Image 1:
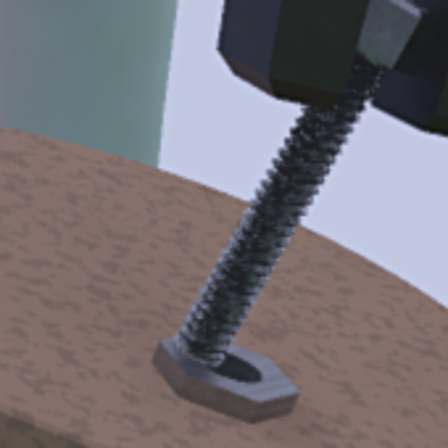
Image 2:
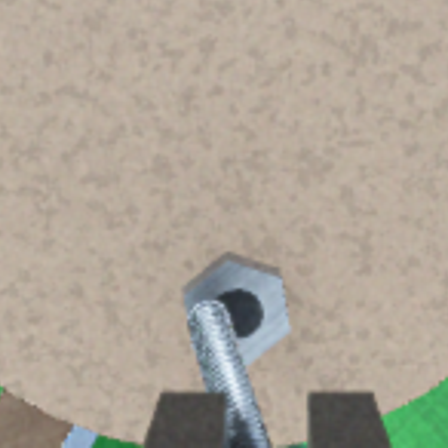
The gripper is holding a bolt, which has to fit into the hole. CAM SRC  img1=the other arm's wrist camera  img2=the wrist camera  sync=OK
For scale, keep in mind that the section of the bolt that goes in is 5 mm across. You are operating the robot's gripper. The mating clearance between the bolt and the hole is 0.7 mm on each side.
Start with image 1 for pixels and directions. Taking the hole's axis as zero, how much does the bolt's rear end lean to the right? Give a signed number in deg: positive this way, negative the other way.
8.6
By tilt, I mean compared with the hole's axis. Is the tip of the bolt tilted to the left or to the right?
The tip is tilted to the left.
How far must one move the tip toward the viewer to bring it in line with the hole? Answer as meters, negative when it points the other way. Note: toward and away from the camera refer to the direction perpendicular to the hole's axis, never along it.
-0.0013
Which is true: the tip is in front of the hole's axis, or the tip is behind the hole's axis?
in front
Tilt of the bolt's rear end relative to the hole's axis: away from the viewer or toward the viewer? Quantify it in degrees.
2.2° away
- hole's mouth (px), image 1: (229, 366)
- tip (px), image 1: (196, 352)
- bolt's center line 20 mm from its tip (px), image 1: (308, 154)
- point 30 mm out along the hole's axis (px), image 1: (354, 42)
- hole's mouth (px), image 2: (236, 314)
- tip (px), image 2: (207, 318)
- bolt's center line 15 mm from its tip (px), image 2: (231, 399)
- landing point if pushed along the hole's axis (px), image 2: (207, 315)
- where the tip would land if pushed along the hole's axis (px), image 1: (193, 358)
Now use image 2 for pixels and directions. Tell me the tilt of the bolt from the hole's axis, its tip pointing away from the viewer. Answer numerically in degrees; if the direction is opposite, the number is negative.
-1.6
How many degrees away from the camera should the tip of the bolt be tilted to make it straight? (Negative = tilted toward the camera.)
1.6°
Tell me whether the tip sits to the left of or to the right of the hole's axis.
left
